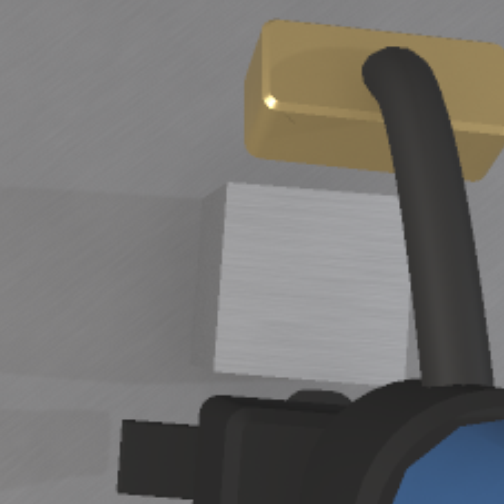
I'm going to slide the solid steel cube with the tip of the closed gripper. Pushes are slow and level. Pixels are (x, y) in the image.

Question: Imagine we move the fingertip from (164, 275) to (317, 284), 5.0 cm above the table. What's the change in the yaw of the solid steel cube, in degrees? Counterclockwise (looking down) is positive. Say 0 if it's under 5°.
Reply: 0
